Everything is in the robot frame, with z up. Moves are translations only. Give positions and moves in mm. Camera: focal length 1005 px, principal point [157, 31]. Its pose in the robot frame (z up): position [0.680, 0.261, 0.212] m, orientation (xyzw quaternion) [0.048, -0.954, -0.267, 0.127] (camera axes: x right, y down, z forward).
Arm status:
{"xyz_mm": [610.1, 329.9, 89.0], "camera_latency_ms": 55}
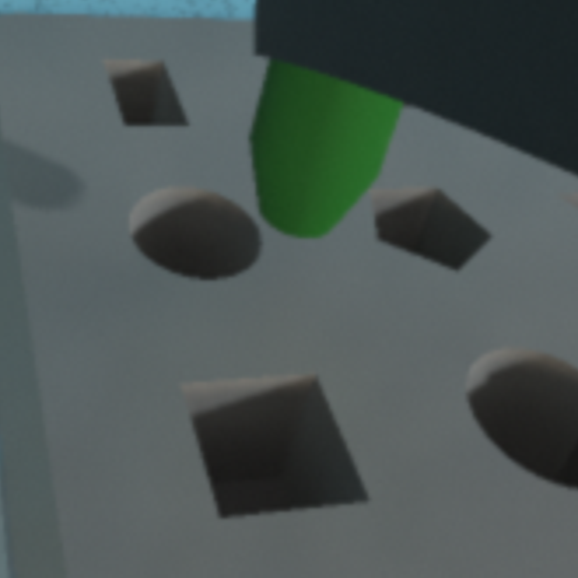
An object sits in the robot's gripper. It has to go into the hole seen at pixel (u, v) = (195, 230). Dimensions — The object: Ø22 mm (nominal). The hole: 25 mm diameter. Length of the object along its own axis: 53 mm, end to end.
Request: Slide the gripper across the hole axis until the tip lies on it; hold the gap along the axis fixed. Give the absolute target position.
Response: [622.3, 329.9, 76.9]
